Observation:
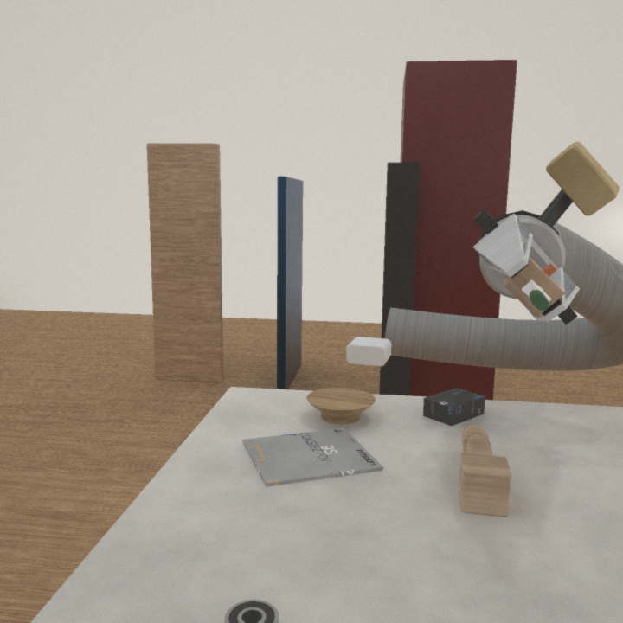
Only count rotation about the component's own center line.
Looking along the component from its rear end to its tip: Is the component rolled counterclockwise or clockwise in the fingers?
Clockwise
